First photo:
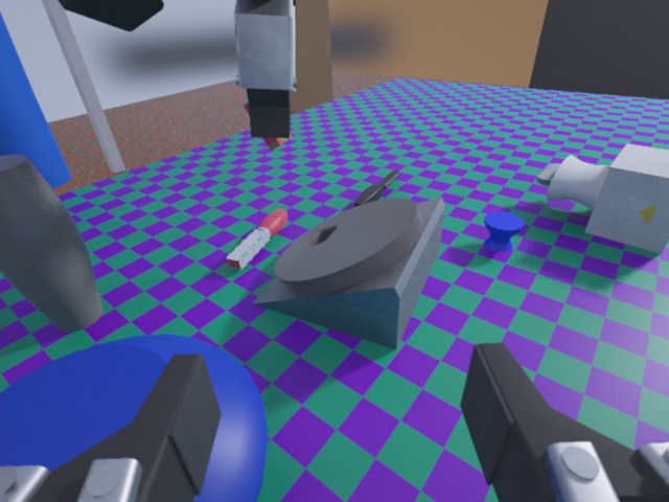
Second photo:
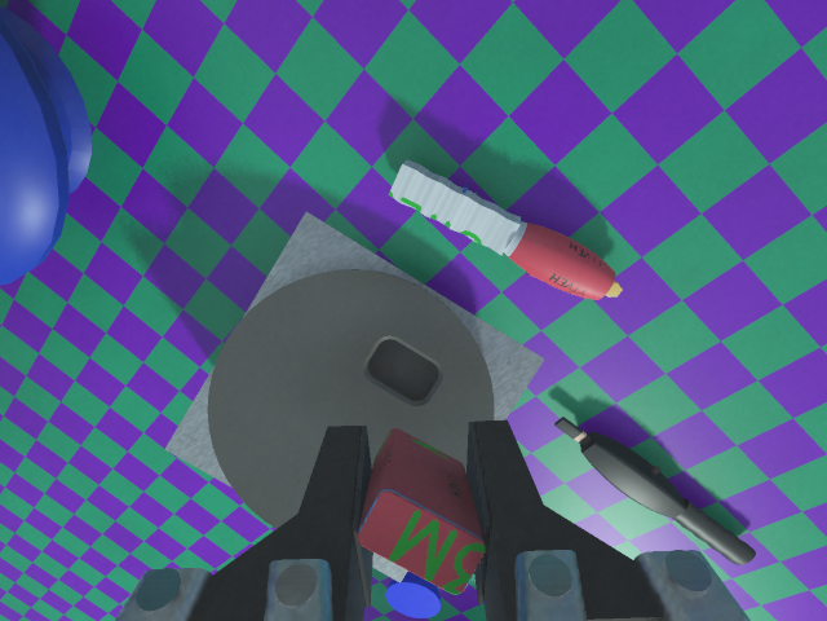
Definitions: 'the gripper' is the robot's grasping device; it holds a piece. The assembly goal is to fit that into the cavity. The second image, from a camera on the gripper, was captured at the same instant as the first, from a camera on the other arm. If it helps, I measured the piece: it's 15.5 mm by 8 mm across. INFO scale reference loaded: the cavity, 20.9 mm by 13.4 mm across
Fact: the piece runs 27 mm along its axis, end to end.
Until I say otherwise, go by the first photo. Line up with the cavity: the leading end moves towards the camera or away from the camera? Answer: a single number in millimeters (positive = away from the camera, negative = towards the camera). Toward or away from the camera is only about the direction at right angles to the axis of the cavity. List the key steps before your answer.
The first photo: leading end at (281, 143), cavity at (321, 235)
The second photo: leading end at (419, 464), cavity at (403, 371)
Let g be the gap along the axis, d the offset away from the first photo's camera, and s the offset to the right in the first photo
s ≈ 3.3 mm
In the first photo it looks 56.1 mm out along the axis: 0.95 g + 0.3 d = 56.1
In the second photo it looks 2.6 mm across the axis (right is positive): 0.99 d + 0.1 s = 2.6
Solving: g = 58.3 mm, d = 2.3 mm
So: -2.3
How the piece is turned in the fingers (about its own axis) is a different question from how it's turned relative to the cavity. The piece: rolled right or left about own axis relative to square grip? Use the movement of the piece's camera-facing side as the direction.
Left
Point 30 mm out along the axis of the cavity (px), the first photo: (299, 191)
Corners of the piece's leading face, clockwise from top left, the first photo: (269, 151), (282, 141), (292, 136), (280, 145)
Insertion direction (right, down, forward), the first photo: [0.42, 0.84, 0.35]
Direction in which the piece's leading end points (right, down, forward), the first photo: [0.47, 0.80, 0.37]
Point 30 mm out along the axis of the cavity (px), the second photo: (403, 401)
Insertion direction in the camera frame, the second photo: [-0.02, -0.09, 1.00]
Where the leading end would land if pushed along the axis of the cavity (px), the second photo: (412, 380)
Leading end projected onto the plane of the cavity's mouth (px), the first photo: (326, 232)
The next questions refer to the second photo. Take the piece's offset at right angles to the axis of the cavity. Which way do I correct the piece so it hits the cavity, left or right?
left
